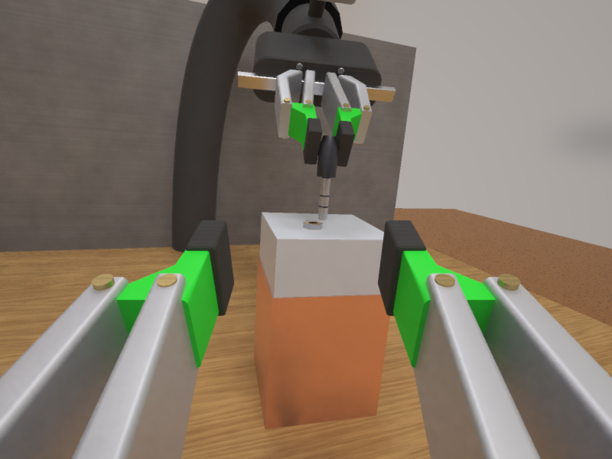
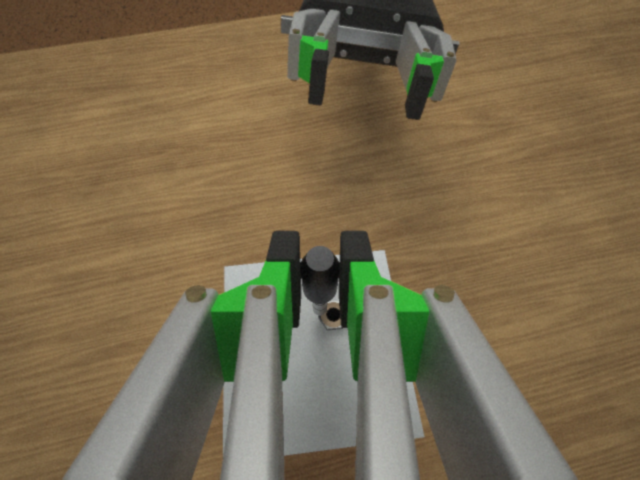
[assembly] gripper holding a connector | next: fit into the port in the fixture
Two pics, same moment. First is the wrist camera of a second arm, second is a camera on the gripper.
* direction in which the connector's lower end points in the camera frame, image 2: [0.00, 0.45, 0.89]
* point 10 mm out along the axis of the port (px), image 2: (334, 308)
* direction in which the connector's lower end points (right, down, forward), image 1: [-0.07, 0.97, 0.23]
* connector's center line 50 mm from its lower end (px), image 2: (319, 266)
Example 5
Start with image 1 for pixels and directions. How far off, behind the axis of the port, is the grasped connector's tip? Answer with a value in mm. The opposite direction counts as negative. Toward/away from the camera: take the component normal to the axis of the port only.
-1
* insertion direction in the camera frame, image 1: [-0.07, 0.97, 0.23]
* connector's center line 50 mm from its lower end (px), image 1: (328, 146)
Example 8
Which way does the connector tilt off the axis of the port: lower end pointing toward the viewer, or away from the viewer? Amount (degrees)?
0°
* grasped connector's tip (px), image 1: (322, 219)
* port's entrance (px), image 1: (313, 222)
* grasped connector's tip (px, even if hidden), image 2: (319, 309)
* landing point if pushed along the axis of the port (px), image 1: (322, 223)
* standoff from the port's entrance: 3 mm
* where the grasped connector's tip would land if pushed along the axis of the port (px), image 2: (319, 310)
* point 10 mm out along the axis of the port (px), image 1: (314, 208)
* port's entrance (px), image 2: (333, 314)
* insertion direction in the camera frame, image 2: [0.00, 0.45, 0.89]
